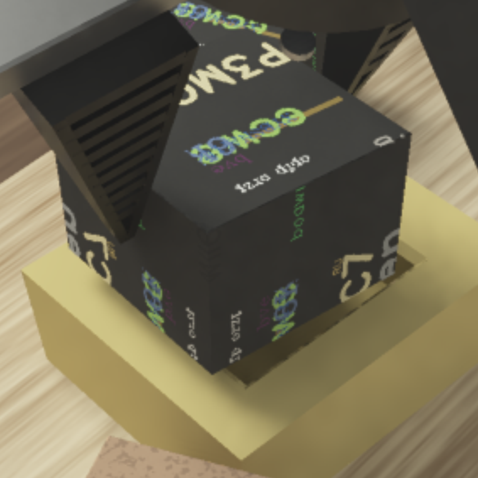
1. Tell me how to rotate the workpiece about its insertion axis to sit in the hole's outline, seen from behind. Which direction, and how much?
Counterclockwise, 2.4 degrees
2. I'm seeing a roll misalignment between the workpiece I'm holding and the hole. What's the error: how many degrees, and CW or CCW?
2.4° CW
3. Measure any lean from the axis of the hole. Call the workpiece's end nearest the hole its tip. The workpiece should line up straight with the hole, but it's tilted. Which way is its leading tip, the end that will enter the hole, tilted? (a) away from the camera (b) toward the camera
b
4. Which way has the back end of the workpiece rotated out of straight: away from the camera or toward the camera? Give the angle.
Away from the camera, 4.3°
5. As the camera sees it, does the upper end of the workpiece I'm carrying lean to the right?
Yes
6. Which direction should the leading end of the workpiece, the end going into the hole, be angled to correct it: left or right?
right
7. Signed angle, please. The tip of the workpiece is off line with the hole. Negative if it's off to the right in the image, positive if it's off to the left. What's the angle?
3.3°
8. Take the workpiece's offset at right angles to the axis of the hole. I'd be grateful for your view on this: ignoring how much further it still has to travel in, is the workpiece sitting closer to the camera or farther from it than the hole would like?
closer
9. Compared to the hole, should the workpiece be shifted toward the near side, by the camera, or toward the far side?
Toward the far side, 6.0 mm.
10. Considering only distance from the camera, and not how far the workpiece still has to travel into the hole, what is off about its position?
It is too close to the camera
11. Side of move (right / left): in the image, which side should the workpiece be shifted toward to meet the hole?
Right
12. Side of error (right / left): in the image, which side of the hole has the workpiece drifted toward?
Left
